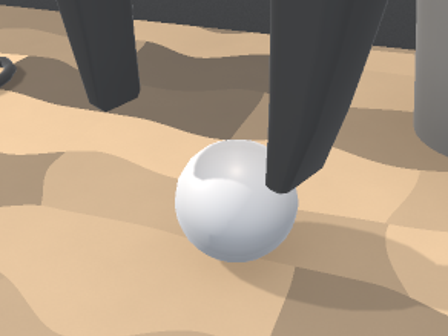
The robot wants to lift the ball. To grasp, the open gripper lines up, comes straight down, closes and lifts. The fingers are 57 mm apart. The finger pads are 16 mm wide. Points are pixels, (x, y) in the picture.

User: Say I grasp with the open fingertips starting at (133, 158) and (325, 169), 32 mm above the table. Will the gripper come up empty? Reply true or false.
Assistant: true
